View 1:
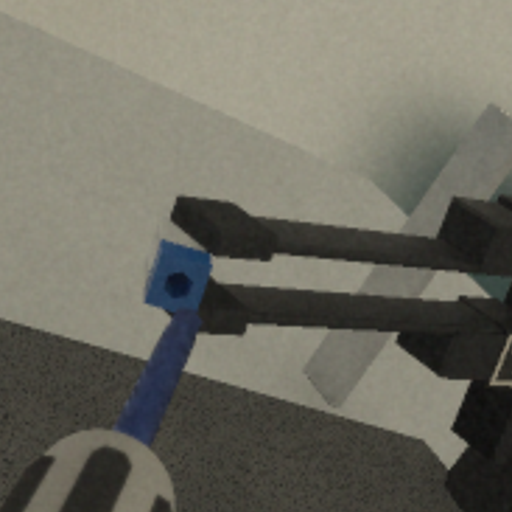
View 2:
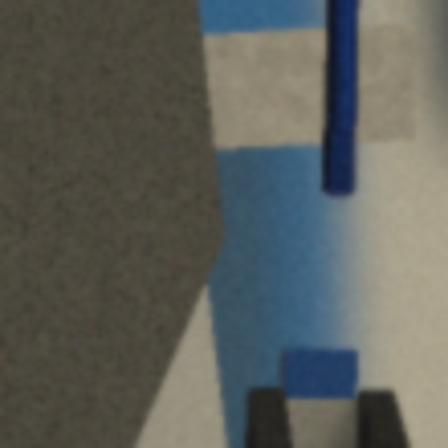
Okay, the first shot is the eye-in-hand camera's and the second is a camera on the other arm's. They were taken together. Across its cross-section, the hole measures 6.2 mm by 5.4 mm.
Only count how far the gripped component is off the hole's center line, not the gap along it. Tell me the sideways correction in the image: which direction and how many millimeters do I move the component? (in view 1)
Left, 1.1 mm
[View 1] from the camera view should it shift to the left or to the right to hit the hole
to the left
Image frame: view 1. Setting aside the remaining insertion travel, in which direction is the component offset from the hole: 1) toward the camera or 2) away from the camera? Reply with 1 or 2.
1
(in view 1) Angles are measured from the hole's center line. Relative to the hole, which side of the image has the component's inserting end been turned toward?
Right
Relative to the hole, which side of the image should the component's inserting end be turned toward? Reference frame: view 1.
Left
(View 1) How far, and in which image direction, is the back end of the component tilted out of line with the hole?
9° to the left
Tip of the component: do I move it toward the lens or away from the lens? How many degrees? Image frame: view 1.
Toward the lens, 7°
